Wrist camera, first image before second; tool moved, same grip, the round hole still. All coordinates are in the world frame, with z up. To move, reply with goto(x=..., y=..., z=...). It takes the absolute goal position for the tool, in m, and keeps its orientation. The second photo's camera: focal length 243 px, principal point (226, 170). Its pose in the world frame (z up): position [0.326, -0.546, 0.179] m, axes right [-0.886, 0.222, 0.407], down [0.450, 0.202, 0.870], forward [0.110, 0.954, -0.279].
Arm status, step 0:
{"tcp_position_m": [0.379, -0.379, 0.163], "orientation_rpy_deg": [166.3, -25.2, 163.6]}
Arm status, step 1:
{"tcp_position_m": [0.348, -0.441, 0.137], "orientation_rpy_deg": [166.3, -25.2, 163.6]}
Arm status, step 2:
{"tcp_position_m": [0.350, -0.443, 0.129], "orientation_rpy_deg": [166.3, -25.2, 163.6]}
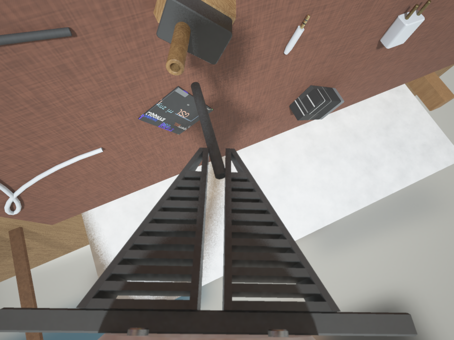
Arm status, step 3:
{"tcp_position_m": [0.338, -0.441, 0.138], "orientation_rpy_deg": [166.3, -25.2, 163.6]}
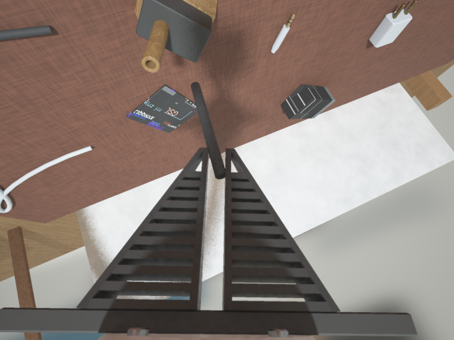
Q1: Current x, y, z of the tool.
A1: [0.338, -0.441, 0.138]
